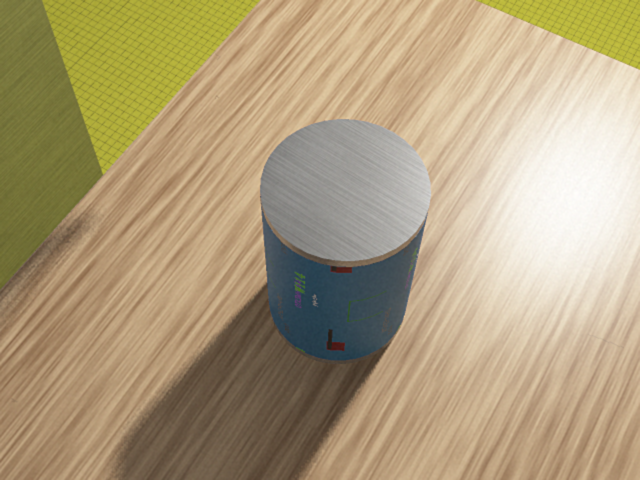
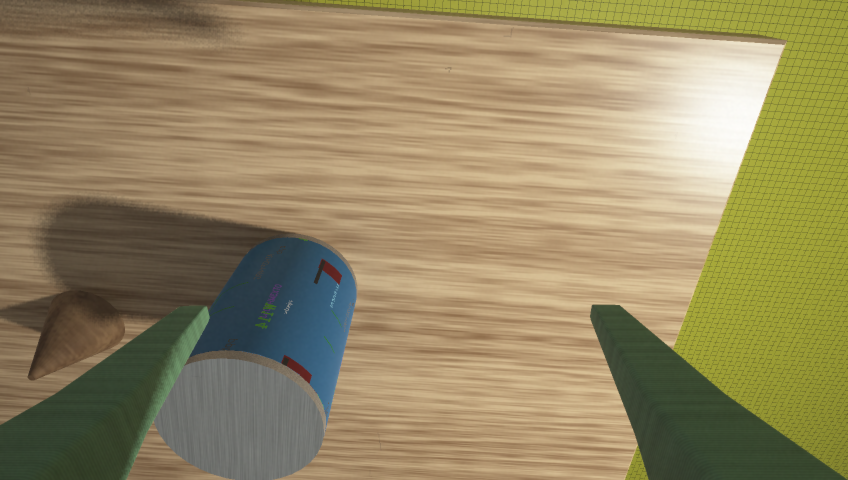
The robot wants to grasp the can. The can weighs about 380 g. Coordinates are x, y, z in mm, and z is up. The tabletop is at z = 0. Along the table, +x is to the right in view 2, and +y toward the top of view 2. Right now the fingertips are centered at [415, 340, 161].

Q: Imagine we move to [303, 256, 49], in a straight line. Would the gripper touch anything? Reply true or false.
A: true
